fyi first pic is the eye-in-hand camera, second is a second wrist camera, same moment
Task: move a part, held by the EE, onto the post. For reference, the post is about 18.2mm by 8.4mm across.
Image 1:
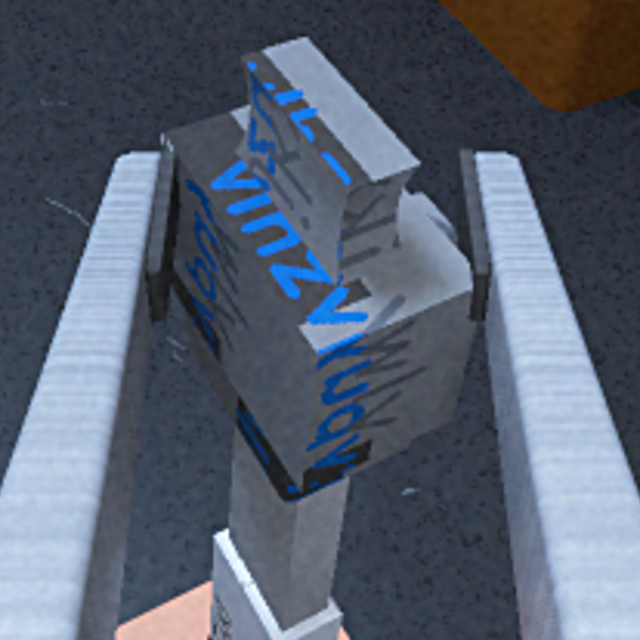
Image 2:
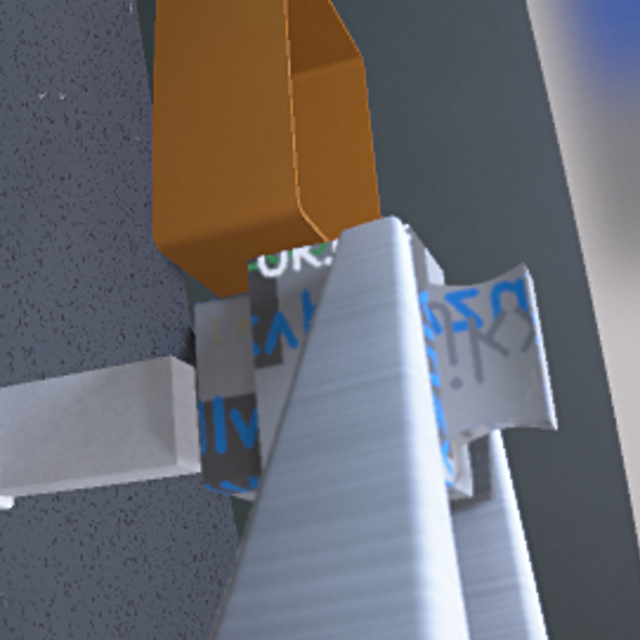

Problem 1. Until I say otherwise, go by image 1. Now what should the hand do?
It's lined up and straight, so guide it straight on.

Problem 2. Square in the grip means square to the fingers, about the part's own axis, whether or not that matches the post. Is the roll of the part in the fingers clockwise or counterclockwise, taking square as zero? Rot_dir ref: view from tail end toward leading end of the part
Counterclockwise

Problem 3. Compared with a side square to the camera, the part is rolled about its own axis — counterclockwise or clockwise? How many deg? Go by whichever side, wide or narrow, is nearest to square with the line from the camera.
35.1 deg counterclockwise

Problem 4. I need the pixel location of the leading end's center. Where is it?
[295, 390]

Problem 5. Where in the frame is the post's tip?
[293, 424]

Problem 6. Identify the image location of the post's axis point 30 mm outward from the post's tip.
[308, 282]

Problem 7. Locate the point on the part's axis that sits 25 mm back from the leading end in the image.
[309, 268]

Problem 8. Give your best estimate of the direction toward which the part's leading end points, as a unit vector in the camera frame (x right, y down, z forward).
[-0.08, 0.77, 0.63]

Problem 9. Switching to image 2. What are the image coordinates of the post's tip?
[185, 414]

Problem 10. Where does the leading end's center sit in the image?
[224, 405]

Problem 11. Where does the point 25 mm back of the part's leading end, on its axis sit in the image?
[371, 379]

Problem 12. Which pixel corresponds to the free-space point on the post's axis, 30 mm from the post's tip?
[358, 384]

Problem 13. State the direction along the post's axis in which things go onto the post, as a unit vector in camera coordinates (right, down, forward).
[-0.96, 0.21, 0.18]

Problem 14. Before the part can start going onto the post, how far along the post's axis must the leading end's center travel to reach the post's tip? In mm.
7.1 mm

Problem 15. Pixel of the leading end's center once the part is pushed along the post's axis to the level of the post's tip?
[185, 411]

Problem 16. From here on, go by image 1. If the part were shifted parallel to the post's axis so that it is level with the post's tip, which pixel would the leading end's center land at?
[292, 421]
